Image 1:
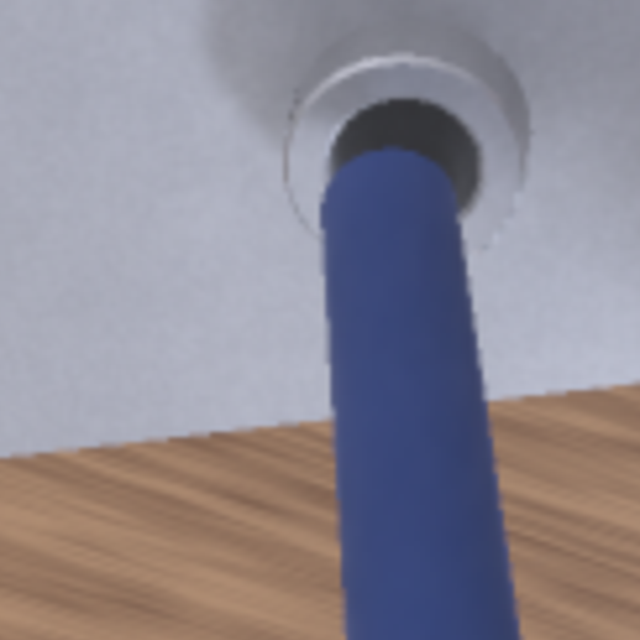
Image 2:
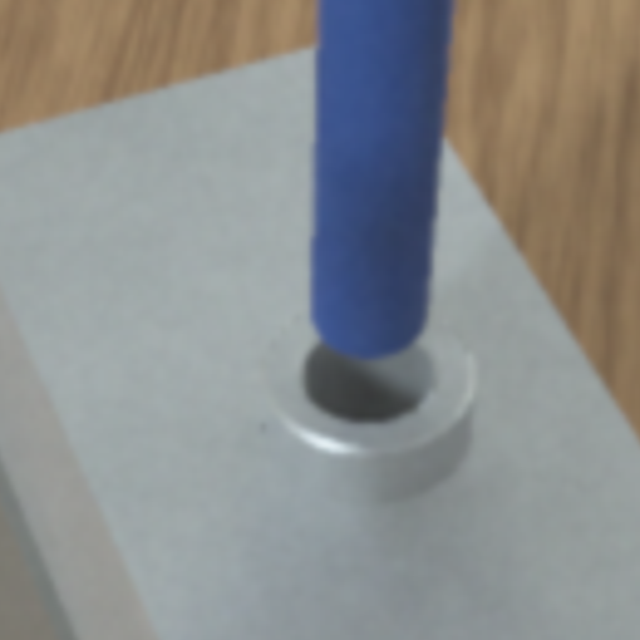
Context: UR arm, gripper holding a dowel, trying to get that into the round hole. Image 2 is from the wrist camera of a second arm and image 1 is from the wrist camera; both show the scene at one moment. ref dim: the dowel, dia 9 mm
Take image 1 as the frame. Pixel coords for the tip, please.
(388, 210)
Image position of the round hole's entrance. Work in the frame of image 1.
(403, 170)
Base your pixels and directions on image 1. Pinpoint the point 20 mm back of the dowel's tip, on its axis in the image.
(404, 364)
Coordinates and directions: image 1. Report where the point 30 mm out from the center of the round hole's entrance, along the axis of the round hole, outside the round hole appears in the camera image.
(363, 398)
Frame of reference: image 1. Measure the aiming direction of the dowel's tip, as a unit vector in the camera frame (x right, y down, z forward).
[0.03, -0.60, 0.80]
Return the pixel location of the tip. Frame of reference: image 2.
(369, 310)
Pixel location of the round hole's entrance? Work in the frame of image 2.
(368, 370)
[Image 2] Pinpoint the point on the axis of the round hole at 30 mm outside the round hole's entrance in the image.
(371, 77)
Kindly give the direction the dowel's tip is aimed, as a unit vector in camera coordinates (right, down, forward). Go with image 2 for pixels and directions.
[0.06, 0.58, 0.81]
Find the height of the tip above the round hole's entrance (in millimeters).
6.2
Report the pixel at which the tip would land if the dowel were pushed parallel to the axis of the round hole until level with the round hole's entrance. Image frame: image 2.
(368, 365)
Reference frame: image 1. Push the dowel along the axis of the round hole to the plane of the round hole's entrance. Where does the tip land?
(396, 168)
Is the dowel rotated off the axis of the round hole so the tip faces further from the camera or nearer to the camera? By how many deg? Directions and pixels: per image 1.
1° further
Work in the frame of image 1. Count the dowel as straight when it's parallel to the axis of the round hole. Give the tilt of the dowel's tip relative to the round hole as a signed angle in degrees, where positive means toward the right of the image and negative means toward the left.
-7°
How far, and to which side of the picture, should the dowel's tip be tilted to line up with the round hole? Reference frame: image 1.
7° to the right
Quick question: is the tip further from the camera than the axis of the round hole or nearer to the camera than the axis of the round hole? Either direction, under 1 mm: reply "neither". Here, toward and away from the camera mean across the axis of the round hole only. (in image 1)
neither
